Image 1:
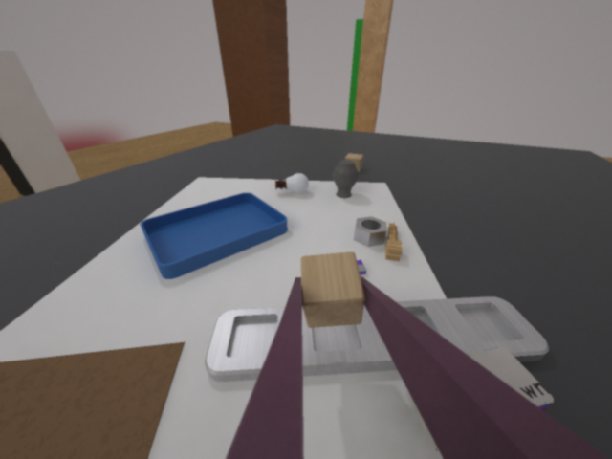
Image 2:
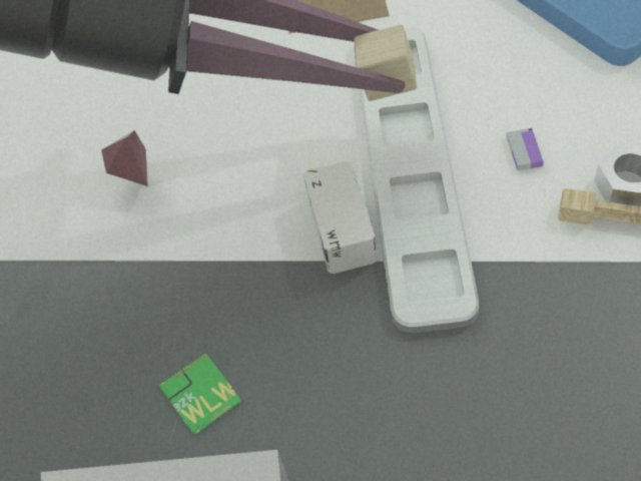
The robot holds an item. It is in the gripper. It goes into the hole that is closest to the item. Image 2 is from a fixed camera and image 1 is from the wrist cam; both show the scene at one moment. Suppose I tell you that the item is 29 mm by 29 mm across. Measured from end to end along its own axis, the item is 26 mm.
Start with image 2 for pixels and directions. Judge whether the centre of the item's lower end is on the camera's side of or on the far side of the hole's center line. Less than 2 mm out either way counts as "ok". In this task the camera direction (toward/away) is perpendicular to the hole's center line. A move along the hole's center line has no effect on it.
Far side
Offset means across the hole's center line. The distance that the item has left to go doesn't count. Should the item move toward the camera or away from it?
toward
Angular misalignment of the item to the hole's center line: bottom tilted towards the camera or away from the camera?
Towards
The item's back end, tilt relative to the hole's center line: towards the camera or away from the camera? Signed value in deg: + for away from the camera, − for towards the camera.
6
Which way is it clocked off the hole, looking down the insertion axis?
Clockwise
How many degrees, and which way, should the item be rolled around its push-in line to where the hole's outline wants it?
3° counterclockwise.
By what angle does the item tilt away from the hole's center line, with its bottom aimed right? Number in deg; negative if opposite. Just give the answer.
13
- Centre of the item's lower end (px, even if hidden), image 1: (331, 301)
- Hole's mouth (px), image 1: (334, 329)
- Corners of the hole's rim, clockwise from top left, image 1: (310, 311), (351, 309), (362, 349), (313, 352)
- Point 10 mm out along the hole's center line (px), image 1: (335, 319)
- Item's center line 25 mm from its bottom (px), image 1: (330, 276)
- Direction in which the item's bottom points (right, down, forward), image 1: [0.11, 0.70, 0.71]
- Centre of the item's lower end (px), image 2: (391, 79)
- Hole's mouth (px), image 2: (406, 123)
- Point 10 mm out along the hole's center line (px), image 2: (405, 113)
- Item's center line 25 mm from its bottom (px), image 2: (379, 47)
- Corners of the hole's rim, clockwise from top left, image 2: (378, 108), (427, 101), (435, 140), (384, 146)
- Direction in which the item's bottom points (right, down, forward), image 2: [0.32, 0.60, 0.74]
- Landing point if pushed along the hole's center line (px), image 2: (393, 119)
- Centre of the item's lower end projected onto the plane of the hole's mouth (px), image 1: (328, 339)
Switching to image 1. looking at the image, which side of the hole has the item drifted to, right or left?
left
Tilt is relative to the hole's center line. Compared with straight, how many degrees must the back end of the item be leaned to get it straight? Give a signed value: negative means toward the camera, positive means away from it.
+14°
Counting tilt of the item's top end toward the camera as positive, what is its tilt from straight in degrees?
14°
